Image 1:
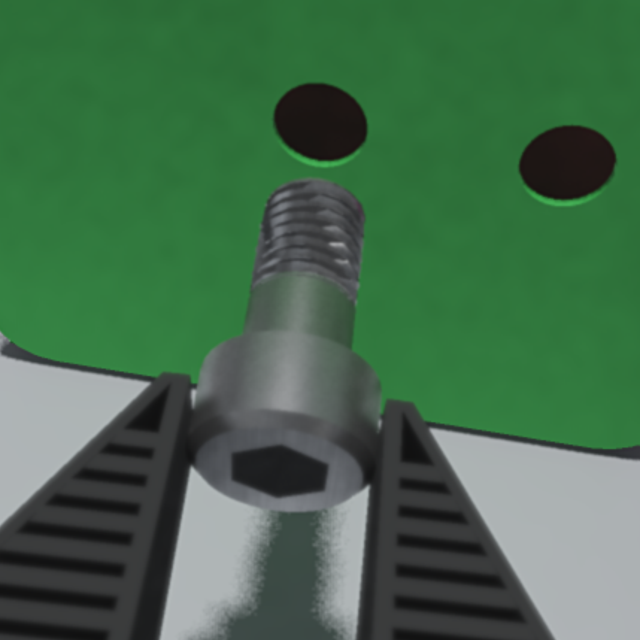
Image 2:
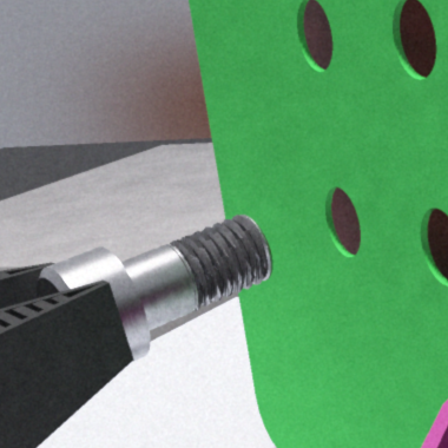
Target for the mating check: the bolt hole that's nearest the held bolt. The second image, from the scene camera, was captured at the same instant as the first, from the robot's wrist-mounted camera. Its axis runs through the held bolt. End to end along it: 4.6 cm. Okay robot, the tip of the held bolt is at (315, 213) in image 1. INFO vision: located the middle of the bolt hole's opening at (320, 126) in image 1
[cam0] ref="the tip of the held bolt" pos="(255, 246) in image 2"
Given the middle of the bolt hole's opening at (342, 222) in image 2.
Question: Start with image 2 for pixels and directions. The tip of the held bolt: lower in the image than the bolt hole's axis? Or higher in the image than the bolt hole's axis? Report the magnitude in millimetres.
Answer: Lower, 0.4 mm

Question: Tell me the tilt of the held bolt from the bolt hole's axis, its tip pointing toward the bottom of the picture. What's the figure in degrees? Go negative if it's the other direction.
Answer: -7

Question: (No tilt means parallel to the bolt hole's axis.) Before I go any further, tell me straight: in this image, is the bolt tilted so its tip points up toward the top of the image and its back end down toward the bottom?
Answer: Yes

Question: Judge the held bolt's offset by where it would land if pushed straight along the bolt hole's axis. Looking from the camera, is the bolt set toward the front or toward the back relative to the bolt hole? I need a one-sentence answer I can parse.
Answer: It is set toward the front.

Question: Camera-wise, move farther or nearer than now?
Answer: Farther

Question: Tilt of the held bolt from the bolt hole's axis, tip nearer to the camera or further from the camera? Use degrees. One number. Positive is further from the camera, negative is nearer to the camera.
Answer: +1
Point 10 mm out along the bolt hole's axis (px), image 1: (311, 160)
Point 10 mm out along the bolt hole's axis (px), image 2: (303, 232)
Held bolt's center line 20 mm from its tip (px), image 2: (174, 279)
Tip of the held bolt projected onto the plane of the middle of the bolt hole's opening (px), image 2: (347, 222)
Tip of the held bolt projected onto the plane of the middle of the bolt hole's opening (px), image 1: (334, 127)
